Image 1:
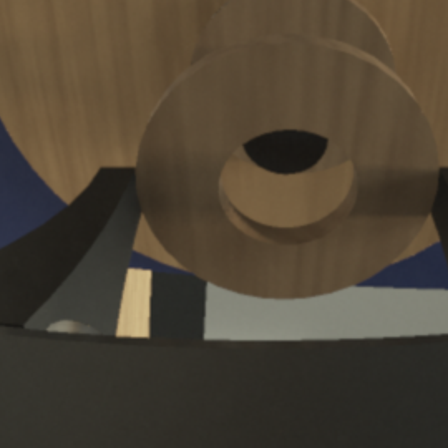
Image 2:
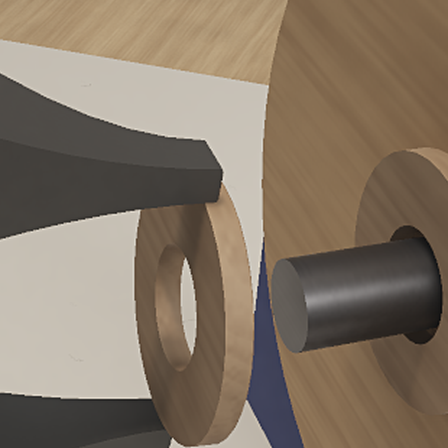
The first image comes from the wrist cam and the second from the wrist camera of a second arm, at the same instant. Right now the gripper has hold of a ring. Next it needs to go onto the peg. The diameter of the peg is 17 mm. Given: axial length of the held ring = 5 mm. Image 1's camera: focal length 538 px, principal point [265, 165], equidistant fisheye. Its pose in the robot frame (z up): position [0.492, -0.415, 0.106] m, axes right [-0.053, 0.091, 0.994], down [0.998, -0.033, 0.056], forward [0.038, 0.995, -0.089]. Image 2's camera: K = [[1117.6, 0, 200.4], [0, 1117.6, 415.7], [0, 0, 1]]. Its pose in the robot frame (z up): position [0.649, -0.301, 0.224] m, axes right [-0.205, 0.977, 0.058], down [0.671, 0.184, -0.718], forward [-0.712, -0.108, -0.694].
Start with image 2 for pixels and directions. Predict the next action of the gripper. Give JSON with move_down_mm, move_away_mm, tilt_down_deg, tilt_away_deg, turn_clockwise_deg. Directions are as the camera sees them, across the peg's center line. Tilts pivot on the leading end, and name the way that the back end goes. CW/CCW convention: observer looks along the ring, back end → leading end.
{"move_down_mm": 2.6, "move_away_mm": -0.5, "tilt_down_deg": 5, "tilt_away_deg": 3, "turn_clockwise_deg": 0}
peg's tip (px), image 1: [284, 137]
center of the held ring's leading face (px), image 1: [287, 174]
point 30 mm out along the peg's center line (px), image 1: [268, 238]
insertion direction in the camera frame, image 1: [0.10, -0.54, 0.84]
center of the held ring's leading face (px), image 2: [201, 305]
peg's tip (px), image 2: [288, 306]
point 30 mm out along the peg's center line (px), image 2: [126, 333]
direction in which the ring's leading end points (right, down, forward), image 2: [0.94, -0.10, 0.33]
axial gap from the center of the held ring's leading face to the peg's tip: 1.59 cm
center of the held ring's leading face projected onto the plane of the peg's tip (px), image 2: [285, 291]
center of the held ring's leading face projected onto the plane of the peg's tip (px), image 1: [293, 128]
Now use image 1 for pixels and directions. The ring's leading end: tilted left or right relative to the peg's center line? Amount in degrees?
left, 6°
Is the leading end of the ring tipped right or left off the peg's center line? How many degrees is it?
left, 6°
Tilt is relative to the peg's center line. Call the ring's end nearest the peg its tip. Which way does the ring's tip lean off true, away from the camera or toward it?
Away
